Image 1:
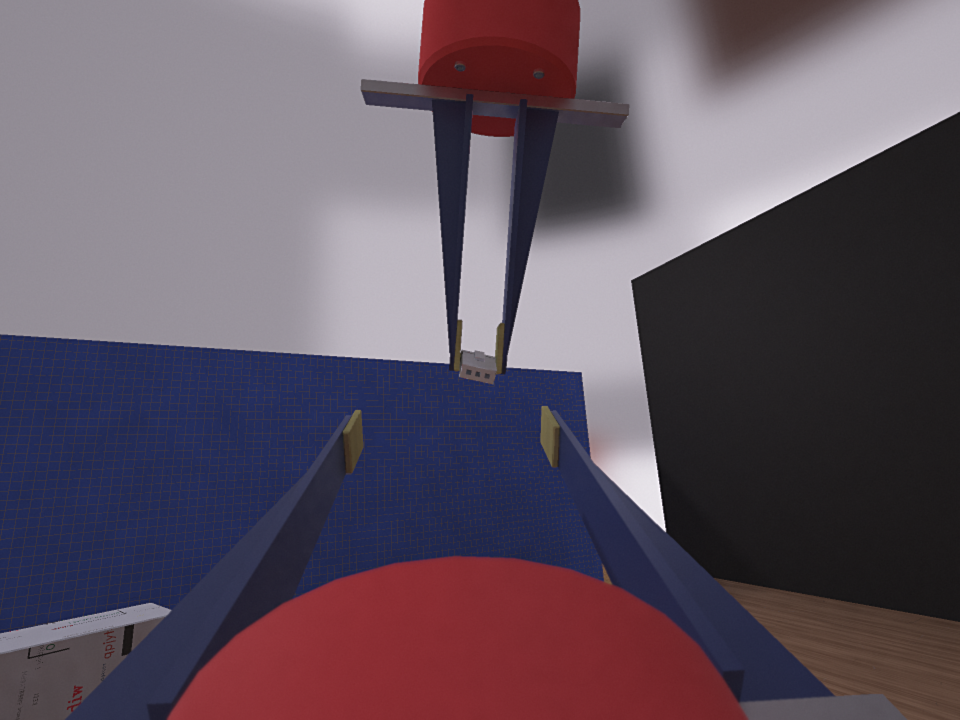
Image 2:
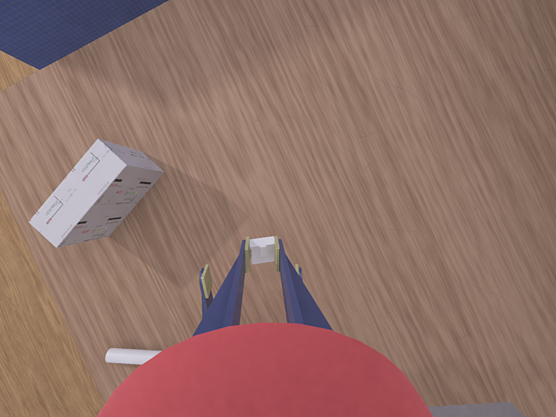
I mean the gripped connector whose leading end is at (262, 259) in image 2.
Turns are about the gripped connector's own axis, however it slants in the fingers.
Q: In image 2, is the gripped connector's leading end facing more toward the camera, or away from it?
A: away
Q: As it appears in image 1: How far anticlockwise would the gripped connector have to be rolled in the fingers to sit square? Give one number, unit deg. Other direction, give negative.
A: 9
